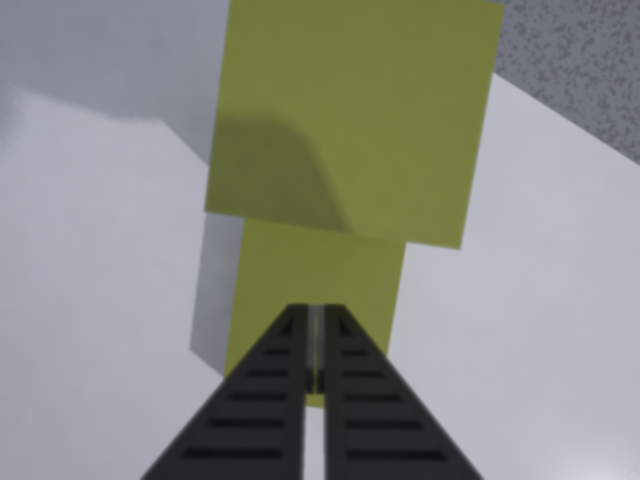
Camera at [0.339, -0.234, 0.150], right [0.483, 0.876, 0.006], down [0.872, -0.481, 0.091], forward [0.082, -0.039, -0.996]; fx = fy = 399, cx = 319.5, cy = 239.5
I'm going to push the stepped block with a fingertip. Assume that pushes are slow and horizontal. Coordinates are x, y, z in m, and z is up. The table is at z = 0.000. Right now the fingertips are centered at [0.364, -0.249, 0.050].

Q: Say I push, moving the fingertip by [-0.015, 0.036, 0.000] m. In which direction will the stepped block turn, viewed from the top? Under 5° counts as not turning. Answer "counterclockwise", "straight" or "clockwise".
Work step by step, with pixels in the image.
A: The push goes from [316, 317] to [414, 199].
In the image, it goes mostly up.
The center of mass is at [335, 173]. Projected to the push's height, it's at [340, 167].
The push's line passes right of the center of mass.
Pushing up, right of the center of mass, turns it counterclockwise.
Answer: counterclockwise

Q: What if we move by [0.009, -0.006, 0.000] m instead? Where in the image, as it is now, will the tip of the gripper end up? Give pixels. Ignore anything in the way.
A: [313, 355]

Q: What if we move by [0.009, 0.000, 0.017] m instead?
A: [336, 376]
